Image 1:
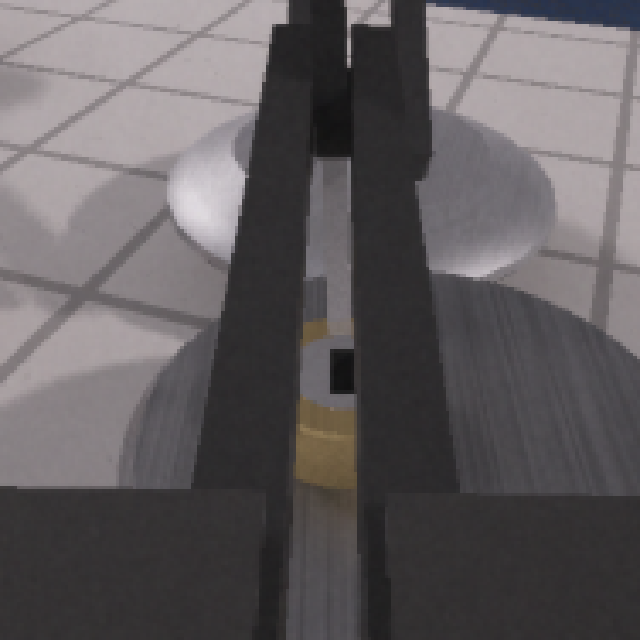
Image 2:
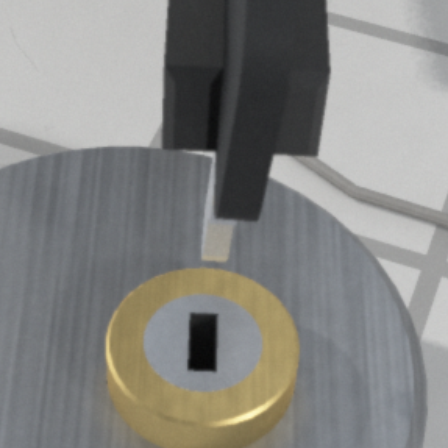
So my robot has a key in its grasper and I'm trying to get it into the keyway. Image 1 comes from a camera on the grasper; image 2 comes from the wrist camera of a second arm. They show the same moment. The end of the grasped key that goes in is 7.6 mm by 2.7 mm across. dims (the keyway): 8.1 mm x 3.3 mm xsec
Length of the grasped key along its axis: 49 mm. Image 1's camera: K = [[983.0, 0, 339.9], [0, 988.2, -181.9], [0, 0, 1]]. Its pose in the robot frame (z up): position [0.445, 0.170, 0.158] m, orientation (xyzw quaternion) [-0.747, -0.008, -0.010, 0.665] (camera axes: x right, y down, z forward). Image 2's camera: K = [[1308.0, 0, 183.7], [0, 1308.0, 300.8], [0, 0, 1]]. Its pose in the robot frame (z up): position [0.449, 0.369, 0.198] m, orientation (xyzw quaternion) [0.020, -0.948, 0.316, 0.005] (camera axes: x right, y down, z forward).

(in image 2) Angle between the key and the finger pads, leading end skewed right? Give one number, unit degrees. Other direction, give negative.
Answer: -3
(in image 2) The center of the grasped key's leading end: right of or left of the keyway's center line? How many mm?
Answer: Right, 1 mm
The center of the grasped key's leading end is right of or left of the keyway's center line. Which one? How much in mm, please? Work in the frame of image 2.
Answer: Right, 1 mm
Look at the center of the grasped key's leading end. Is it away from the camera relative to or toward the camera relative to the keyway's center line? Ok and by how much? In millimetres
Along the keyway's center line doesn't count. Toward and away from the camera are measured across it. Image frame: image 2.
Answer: Away, 6 mm
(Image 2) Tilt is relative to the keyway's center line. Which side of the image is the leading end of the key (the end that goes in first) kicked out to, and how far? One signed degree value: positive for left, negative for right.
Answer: 3°
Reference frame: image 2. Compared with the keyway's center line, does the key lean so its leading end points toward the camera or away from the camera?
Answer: Away
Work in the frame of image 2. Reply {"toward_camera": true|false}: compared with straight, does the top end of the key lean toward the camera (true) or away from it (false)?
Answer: {"toward_camera": true}
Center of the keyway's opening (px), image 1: [344, 370]
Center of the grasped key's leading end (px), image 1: [340, 330]
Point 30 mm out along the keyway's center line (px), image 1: [350, 138]
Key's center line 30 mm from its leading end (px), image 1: [332, 72]
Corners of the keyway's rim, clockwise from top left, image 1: [331, 349], [356, 349], [358, 394], [330, 393]
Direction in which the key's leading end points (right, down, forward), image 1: [0.03, 1.00, -0.01]
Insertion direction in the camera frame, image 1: [-0.02, 0.99, 0.12]
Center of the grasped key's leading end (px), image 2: [213, 252]
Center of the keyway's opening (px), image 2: [202, 341]
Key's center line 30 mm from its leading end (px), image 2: [244, 79]
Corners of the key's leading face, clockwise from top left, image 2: [201, 242], [226, 244], [225, 261], [201, 259]
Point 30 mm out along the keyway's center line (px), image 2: [213, 161]
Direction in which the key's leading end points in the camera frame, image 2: [-0.07, 0.49, 0.87]
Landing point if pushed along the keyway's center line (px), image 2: [210, 301]
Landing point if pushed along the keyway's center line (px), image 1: [338, 403]
